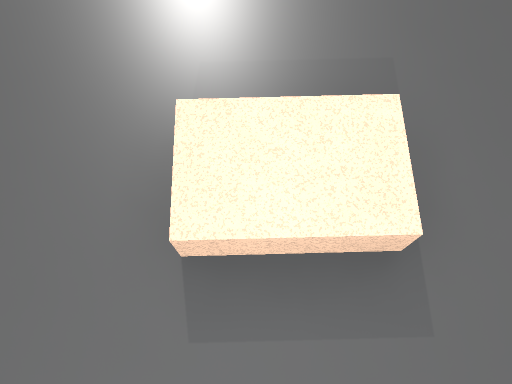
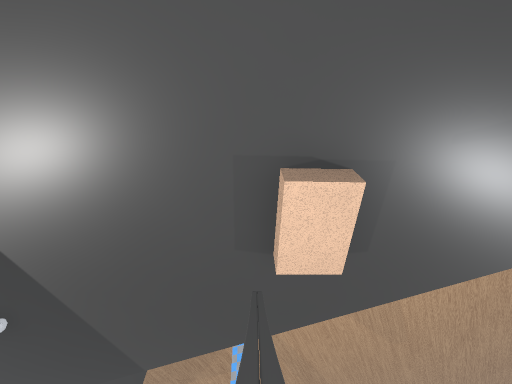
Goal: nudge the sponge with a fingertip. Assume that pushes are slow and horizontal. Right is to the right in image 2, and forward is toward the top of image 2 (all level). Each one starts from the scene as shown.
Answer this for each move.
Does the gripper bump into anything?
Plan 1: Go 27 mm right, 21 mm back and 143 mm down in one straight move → Yes
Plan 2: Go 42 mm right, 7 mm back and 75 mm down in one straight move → No
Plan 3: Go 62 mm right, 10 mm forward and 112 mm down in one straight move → Yes
